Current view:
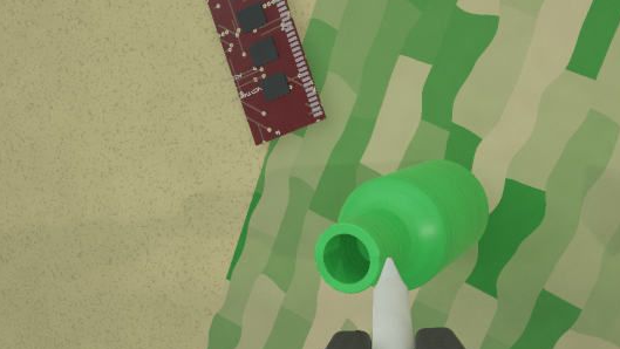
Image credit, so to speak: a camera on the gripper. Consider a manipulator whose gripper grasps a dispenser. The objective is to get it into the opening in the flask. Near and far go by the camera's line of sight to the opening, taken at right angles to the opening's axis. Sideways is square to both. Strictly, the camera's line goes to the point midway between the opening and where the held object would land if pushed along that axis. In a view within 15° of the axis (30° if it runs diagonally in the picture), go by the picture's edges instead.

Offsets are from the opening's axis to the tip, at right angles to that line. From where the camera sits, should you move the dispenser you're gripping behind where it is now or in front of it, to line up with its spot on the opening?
Behind

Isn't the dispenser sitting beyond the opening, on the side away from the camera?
No

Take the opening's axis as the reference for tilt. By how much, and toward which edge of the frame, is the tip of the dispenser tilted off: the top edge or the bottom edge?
16° toward the top edge

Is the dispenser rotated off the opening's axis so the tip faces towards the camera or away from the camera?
Away

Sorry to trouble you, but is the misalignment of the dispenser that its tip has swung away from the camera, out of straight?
Yes
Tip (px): (389,260)
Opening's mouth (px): (346,259)
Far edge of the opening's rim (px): (326,270)
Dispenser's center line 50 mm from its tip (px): (393,343)
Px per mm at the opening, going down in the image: 3.7
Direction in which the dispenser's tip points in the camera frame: [0.04, -0.26, 0.96]
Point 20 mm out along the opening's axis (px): (312,277)
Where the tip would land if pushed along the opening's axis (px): (391,258)
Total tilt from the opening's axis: 23°
